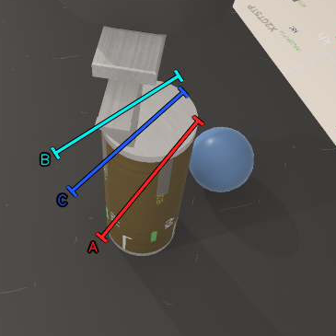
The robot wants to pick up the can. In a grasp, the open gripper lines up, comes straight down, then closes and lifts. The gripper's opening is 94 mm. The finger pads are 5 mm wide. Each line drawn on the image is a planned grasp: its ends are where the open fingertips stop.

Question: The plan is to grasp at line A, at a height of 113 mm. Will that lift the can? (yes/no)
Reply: no
